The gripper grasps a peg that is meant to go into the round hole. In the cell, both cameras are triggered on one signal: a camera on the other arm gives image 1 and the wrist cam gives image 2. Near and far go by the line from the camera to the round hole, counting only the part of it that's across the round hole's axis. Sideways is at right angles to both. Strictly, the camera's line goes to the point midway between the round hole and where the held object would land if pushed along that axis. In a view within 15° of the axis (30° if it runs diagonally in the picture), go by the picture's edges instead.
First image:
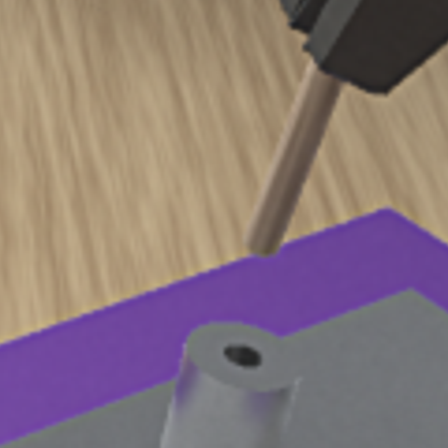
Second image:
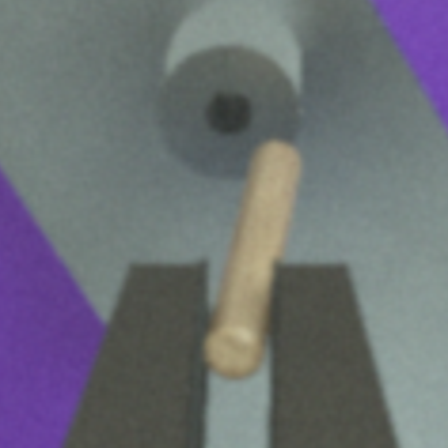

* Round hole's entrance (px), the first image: (243, 356)
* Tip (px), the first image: (259, 248)
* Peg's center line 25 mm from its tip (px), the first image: (317, 96)
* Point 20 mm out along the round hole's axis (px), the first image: (275, 232)
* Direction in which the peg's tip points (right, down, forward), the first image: [-0.15, 0.82, 0.55]
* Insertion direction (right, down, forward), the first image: [-0.08, 0.87, 0.49]
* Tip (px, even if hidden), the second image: (276, 161)
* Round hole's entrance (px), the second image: (228, 113)
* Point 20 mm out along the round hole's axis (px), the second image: (221, 176)
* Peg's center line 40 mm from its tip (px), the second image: (232, 356)
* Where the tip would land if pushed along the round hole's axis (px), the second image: (278, 119)
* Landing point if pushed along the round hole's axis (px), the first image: (237, 332)
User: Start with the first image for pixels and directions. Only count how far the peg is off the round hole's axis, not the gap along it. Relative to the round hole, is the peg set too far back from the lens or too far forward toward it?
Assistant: Too far back from the lens, 5 mm.
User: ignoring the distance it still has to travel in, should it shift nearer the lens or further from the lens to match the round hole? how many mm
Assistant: nearer the lens, 5 mm
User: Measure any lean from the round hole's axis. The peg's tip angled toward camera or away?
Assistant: away
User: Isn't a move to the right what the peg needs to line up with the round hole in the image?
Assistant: Yes
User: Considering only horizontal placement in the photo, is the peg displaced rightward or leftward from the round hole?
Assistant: It's displaced leftward.
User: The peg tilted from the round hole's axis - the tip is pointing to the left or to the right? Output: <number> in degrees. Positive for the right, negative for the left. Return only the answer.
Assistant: -5
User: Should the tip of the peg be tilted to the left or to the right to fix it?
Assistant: The tip should be tilted to the right.
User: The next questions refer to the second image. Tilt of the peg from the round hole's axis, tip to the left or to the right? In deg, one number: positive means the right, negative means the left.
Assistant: 4
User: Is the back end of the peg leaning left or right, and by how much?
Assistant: Left, 4°
